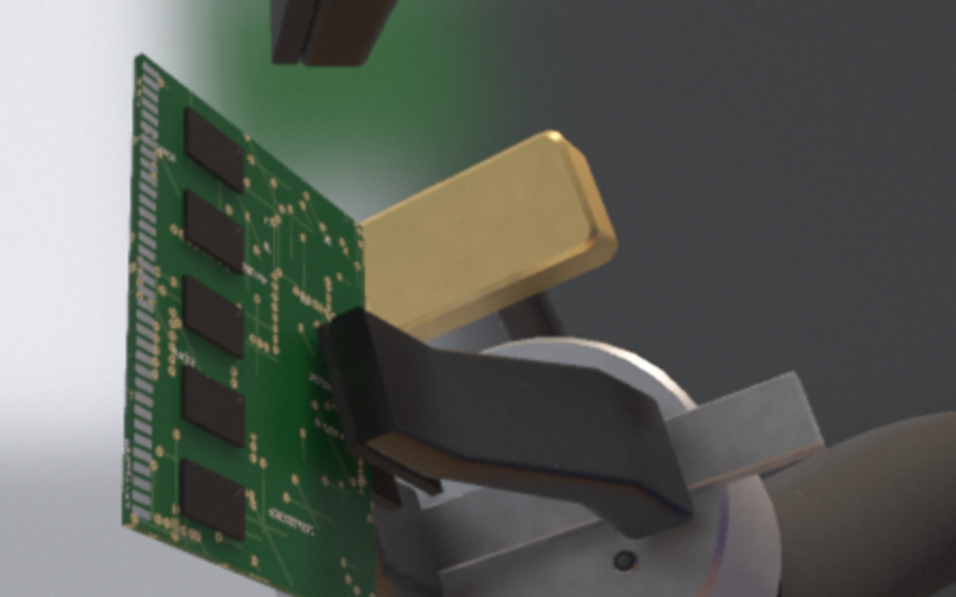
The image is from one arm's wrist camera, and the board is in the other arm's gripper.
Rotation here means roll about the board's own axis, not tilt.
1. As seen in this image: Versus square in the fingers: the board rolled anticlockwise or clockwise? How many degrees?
clockwise, 10°
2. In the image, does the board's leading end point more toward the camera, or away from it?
toward
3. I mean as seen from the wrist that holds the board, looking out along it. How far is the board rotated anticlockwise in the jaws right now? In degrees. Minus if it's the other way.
10
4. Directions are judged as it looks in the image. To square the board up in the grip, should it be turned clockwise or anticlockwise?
anticlockwise
